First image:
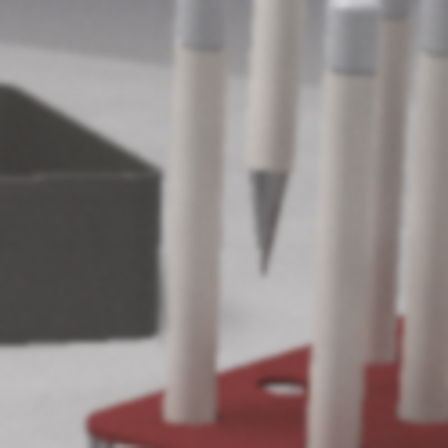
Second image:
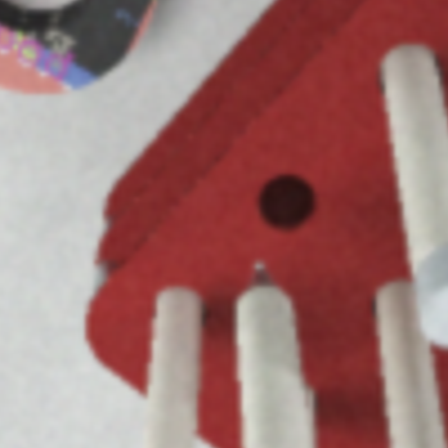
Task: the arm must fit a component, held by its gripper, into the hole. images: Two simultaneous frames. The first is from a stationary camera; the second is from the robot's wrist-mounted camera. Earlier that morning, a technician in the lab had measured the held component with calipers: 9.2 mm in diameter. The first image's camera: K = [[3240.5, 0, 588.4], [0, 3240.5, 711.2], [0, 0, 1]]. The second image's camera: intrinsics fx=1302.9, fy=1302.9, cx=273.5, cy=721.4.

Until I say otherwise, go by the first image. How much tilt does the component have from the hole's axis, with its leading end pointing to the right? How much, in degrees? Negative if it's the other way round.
-1
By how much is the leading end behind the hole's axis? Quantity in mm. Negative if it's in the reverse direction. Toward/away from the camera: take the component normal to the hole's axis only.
-1.6
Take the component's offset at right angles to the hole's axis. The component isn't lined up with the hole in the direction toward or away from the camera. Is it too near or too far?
Too near
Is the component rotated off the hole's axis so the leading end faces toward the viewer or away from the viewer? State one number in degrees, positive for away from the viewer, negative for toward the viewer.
-7
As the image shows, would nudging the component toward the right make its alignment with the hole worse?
No
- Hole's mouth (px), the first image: [284, 384]
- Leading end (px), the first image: [262, 276]
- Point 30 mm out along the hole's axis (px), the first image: [291, 227]
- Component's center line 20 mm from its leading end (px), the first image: [269, 168]
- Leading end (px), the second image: [259, 264]
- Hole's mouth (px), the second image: [287, 203]
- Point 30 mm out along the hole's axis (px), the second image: [289, 287]
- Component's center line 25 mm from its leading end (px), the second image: [265, 326]
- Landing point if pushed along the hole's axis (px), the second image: [259, 207]
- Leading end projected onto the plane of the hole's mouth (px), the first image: [258, 385]
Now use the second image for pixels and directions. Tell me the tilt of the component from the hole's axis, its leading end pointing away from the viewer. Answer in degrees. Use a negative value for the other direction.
6
